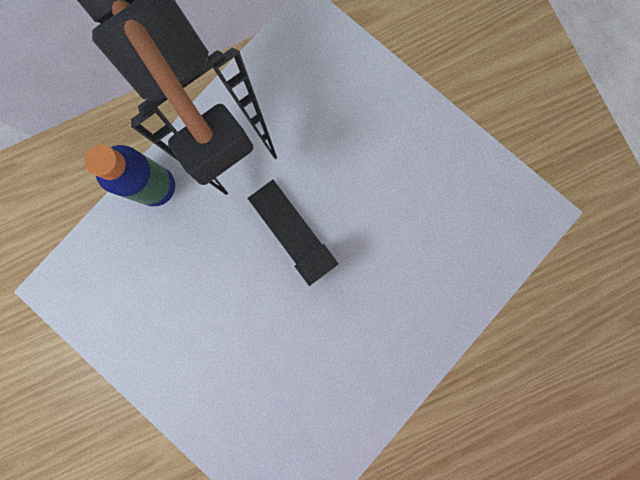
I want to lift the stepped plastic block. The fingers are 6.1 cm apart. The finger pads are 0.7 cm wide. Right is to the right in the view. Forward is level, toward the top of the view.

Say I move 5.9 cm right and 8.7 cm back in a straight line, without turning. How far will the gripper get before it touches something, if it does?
All the way
